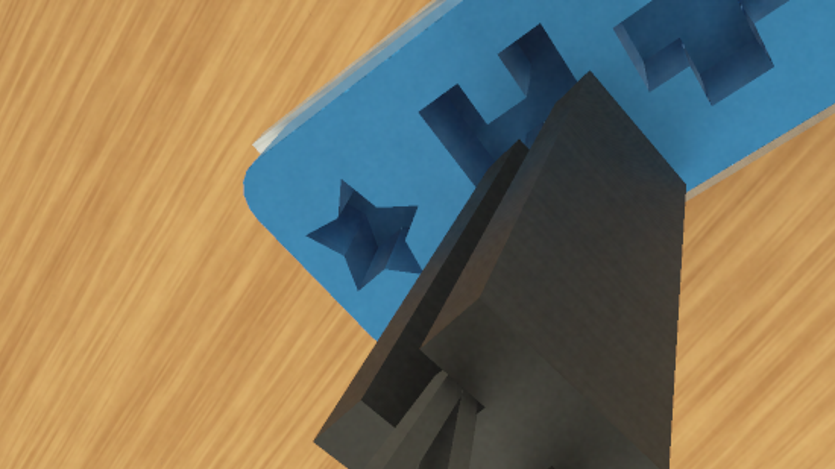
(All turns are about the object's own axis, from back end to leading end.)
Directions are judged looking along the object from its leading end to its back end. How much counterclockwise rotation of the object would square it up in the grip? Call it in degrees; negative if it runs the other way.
5

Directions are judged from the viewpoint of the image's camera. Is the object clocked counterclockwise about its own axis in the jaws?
yes

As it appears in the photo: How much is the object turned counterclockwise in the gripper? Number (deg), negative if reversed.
5

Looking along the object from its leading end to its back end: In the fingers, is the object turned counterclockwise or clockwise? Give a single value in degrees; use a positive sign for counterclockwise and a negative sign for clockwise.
-5
